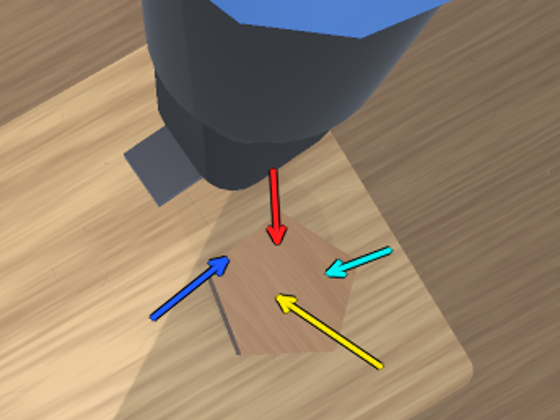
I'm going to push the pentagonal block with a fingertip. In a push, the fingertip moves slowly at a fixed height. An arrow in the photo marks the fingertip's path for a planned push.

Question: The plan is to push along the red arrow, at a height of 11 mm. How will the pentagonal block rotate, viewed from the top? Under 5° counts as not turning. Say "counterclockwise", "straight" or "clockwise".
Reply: straight
